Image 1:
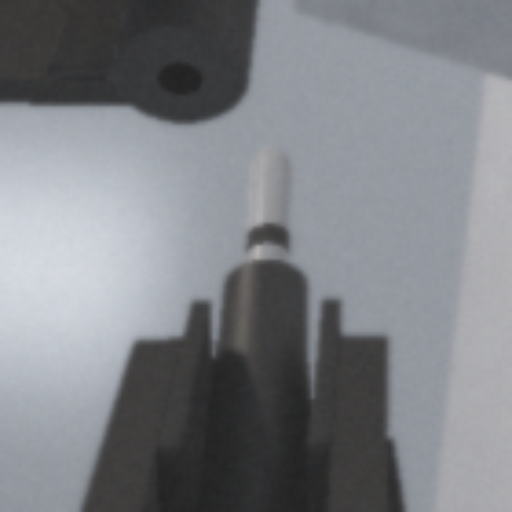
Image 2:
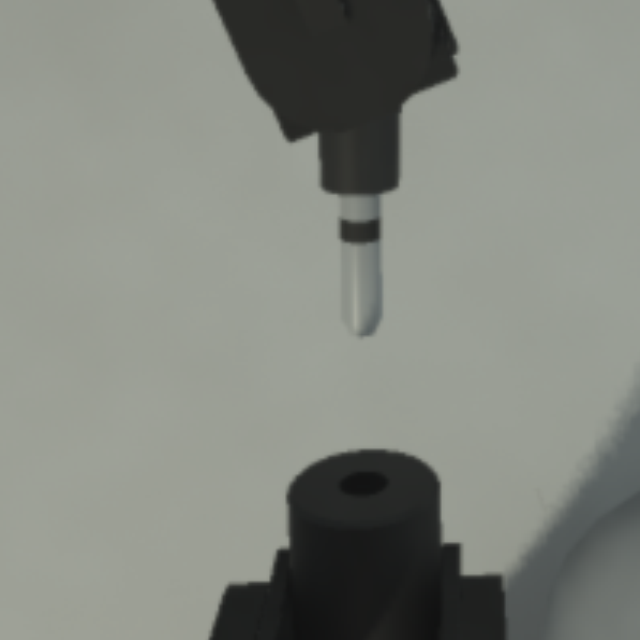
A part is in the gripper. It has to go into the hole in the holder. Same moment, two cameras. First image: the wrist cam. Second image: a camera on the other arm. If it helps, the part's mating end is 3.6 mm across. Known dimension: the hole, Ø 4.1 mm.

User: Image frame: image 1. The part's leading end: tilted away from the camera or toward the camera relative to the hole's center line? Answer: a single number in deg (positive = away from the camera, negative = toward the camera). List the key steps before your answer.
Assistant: If it were straight, the part would be seen about 48° from end-on
It's seen about 50° from end-on
Its tail end leans 50 - 48 = 2° away from the camera, so its leading end points toward the camera
So: -2
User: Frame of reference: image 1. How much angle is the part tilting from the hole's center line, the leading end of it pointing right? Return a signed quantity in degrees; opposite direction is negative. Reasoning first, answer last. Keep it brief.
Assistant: Leading end at (272, 154)
20 mm back along its center line: (262, 364)
If it were straight, that would be at (253, 361)
The difference has a component of 9.5 px right
At about 13.32 px/mm, that's 9.5 / 13.32 = 0.7 mm
Its tail end leans asin(0.7 / 20) = 2° that way, so its leading end points left
So: -2
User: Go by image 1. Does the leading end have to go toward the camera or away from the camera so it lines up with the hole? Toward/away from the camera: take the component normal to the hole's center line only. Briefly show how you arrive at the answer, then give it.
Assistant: Image 1: leading end at (272, 154), hole at (180, 79)
Image 2: leading end at (362, 332), hole at (363, 483)
Let g be the gap along the axis, d the offset away from image 1's camera, and s the offset to the right in image 1
s ≈ 8.9 mm
In image 1 it looks 5.3 mm out along the axis: 0.72 g + 0.69 d - 0.03 s = 5.3
In image 2 it looks 0.4 mm across the axis (right is positive): 0.97 d + 0.23 s = 0.4
Solving: g = 9.4 mm, d = -1.7 mm
So: Away
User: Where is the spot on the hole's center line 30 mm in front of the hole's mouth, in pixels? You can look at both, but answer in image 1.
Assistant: (131, 374)
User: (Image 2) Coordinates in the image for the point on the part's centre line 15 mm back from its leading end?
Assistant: (359, 163)
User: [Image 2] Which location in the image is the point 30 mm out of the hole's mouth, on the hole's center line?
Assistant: (349, 126)
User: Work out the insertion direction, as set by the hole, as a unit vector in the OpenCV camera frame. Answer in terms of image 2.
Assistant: [0.02, 0.98, 0.18]
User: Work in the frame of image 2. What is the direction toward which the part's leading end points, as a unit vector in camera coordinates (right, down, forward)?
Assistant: [0.00, 0.99, 0.15]
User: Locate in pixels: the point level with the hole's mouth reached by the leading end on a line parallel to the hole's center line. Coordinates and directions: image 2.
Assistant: (366, 432)
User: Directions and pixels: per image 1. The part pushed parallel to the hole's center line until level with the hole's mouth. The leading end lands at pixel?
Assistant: (280, 75)
